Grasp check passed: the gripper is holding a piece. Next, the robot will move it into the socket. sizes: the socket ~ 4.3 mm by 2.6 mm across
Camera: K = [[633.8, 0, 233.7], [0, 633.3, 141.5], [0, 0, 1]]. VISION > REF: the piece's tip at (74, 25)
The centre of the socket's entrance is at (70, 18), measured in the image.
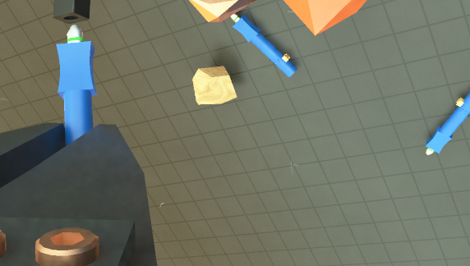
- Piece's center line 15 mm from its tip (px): (77, 81)
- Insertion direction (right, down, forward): [0.02, -0.99, 0.16]
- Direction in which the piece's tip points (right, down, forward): [-0.10, -0.96, 0.25]
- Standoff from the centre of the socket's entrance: 2.6 mm
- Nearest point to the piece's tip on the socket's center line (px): (70, 28)
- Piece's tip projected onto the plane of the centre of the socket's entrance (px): (75, 16)

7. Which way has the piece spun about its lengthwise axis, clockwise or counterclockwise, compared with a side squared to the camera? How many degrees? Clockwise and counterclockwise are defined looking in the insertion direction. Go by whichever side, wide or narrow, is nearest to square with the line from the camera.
Unclear from this view: probably between 1.0° clockwise and 29.0° counterclockwise. I'd look again from closer, or from another side.

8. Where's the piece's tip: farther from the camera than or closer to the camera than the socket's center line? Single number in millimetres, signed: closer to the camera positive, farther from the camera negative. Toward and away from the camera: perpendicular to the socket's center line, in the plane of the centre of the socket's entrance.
2.1

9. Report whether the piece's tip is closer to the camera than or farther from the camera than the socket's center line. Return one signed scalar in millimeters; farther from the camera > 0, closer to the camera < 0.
-2.1

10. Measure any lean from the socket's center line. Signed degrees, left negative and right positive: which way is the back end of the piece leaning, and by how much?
+5.6°

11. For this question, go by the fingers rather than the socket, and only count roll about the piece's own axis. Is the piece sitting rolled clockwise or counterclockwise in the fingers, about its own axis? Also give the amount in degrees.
Hard to tell from this view: somewhere between 16.0° clockwise and 13.0° counterclockwise. A closer look or another angle would help.

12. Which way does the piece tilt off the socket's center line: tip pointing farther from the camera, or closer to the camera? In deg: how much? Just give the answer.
7.2° farther

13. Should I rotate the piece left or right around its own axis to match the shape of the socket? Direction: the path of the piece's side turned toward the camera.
Left
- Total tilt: 9.1°
